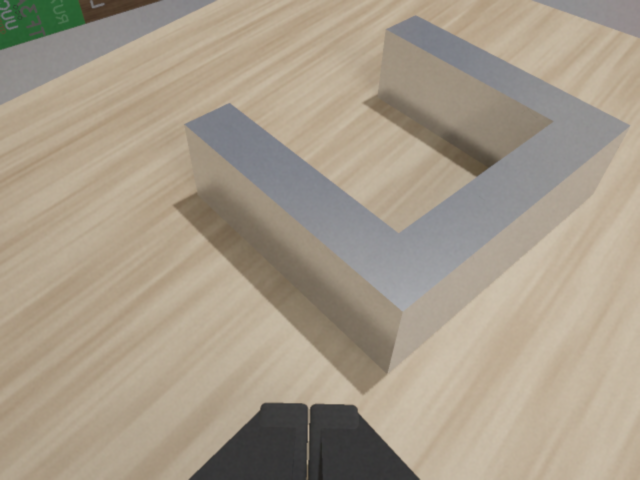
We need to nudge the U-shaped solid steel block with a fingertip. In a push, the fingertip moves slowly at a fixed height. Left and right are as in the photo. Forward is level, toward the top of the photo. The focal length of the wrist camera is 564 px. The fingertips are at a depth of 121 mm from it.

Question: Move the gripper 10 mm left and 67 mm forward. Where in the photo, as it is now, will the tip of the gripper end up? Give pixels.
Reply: [278, 198]

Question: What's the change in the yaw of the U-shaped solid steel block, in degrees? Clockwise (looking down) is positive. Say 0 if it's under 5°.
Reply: 15

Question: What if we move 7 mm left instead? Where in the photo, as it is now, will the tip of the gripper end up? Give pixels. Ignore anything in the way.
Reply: [276, 422]

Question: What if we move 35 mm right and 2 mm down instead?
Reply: [470, 427]
